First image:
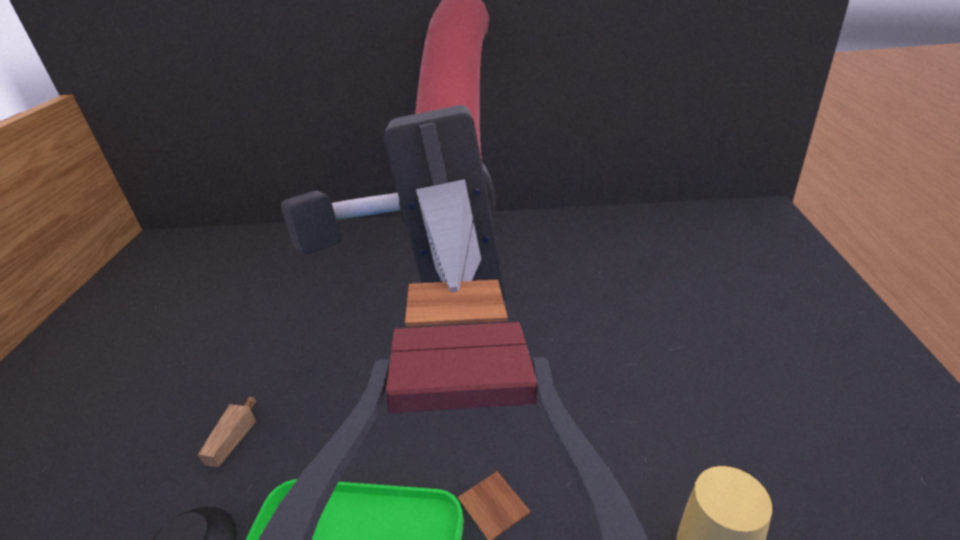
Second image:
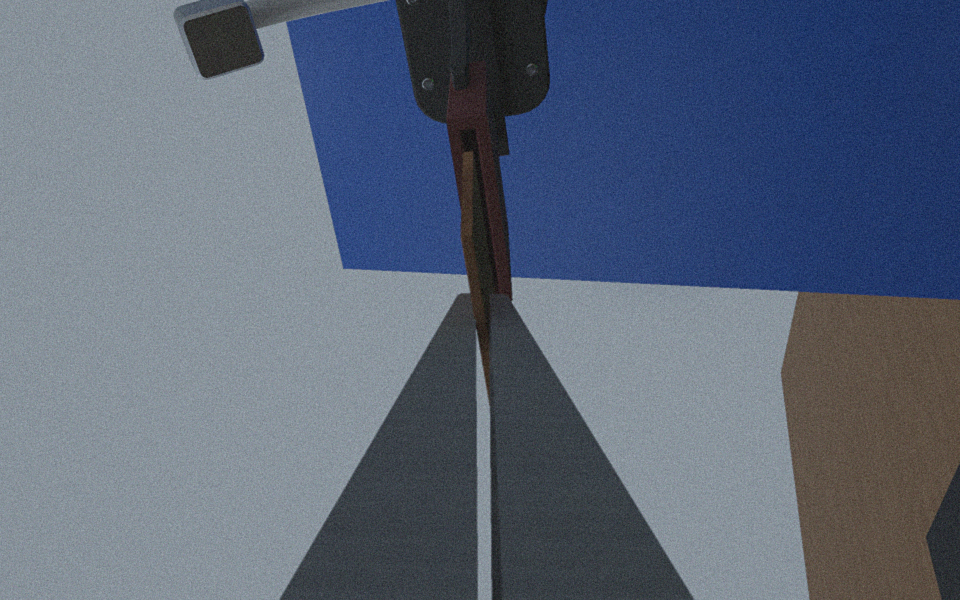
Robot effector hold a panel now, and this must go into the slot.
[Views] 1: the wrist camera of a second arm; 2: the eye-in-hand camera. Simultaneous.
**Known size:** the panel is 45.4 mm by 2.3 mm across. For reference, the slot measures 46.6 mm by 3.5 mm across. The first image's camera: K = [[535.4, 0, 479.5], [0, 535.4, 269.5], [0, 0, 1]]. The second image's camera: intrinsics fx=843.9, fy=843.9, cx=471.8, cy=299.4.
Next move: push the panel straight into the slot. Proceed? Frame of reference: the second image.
Yes. It's lined up and straight, so push it straight in.

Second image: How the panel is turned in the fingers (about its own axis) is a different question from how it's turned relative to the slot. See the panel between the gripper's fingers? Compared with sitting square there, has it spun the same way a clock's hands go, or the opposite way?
It has spun the opposite way to a clock's hands, by 10°.

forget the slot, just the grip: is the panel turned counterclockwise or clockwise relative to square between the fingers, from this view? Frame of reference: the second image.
counterclockwise

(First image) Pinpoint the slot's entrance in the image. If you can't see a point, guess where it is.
(457, 335)

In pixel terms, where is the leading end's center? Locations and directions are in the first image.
(456, 322)

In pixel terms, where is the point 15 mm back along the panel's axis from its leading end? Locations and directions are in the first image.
(455, 306)

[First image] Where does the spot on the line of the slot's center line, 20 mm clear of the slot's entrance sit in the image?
(456, 313)

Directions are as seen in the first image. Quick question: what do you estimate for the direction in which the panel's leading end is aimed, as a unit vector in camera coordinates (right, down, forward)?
[0.08, 0.40, -0.91]

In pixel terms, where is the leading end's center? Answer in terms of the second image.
(481, 238)

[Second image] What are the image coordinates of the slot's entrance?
(481, 216)

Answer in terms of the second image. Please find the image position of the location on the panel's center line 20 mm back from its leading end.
(482, 281)

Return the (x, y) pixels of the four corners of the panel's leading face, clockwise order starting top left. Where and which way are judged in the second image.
(463, 152), (473, 150), (497, 315), (489, 316)

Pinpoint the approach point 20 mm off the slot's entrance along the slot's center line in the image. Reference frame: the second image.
(481, 255)

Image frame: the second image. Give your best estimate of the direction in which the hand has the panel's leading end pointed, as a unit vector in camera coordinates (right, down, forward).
[0.00, -0.54, 0.84]

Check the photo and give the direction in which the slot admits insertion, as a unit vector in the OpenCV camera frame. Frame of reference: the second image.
[0.01, -0.54, 0.84]

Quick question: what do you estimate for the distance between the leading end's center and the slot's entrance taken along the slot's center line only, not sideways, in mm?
11.6 mm

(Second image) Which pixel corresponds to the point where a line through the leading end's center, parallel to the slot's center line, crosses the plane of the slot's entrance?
(481, 216)

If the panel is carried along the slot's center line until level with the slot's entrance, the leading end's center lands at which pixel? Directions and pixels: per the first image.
(457, 335)
